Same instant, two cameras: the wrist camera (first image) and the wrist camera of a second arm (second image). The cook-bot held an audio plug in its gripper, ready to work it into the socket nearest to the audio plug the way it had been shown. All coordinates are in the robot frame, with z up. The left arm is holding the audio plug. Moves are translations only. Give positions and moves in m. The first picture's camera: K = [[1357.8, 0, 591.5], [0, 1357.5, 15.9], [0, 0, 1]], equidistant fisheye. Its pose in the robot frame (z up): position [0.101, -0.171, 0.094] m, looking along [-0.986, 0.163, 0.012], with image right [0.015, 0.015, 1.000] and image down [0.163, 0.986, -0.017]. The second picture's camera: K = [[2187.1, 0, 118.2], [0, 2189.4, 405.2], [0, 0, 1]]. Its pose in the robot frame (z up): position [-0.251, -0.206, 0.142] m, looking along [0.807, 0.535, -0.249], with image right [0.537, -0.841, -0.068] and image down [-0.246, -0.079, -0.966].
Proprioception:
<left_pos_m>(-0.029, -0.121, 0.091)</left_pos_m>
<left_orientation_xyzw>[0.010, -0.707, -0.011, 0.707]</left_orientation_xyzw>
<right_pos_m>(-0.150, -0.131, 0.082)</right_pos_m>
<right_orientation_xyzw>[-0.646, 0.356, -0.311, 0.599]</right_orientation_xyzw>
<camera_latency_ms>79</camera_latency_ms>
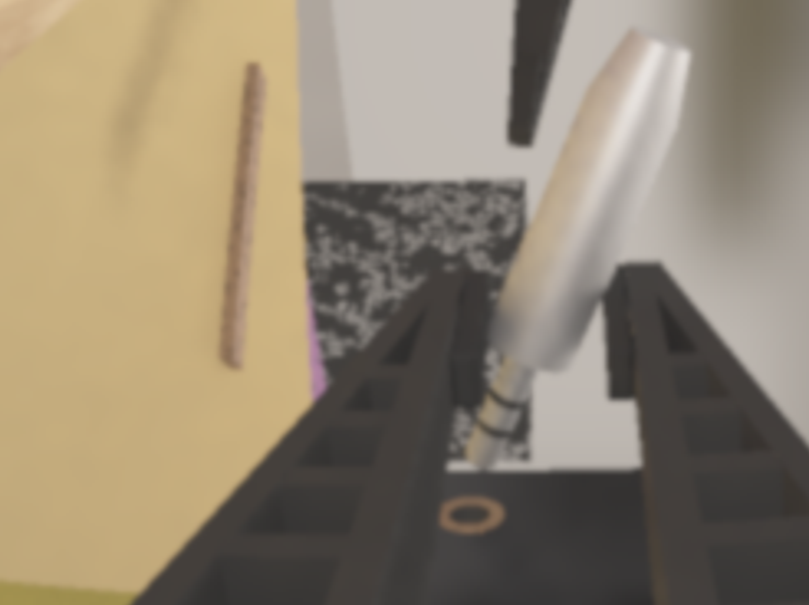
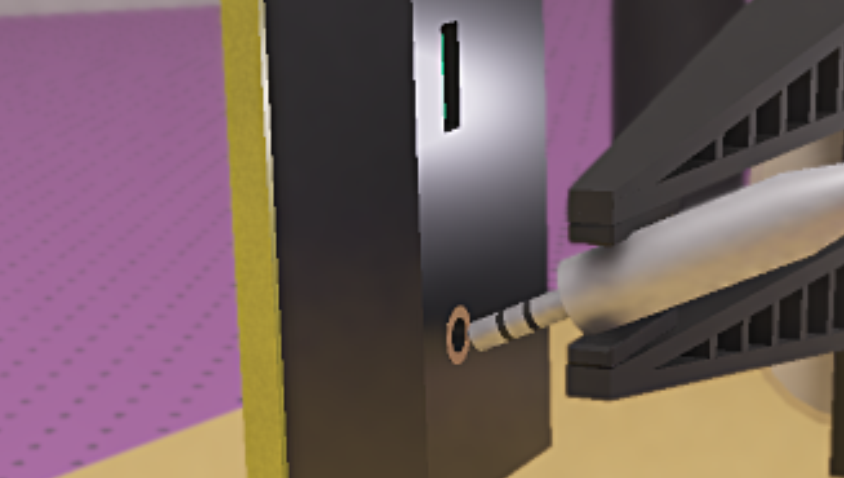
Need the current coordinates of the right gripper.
(-0.150, -0.131, 0.082)
